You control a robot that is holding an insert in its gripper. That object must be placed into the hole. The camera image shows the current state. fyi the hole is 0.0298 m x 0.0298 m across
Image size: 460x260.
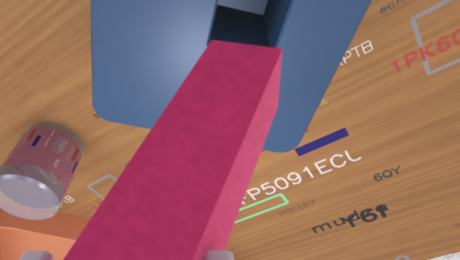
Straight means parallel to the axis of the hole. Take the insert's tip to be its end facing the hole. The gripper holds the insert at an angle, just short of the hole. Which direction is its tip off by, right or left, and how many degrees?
Right, 20 degrees
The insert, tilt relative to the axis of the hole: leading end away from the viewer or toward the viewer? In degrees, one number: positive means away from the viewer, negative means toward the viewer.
-4
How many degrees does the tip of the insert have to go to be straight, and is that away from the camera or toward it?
4°, away from the camera
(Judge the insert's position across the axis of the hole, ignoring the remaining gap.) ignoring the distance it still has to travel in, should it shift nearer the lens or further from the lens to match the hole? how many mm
nearer the lens, 9.4 mm
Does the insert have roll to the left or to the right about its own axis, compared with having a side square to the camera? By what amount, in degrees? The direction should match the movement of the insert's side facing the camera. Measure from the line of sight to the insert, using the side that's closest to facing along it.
22° left
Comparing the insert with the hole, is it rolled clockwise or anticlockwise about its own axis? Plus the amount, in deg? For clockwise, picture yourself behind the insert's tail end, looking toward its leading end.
15° anticlockwise
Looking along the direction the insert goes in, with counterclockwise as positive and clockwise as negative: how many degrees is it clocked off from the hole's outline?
15°
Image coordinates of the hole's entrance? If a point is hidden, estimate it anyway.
(249, 19)
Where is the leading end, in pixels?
(247, 72)
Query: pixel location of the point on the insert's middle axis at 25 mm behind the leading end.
(226, 114)
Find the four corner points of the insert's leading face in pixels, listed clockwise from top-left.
(216, 41), (279, 49), (275, 102), (219, 92)
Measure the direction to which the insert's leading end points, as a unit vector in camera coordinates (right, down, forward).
[0.35, -0.71, 0.61]
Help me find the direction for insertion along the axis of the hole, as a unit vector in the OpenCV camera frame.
[0.03, -0.67, 0.74]
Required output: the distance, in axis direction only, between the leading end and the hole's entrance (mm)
28.7
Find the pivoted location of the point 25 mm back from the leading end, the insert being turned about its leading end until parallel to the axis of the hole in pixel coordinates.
(250, 110)
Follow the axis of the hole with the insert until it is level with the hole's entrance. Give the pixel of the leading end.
(244, 40)
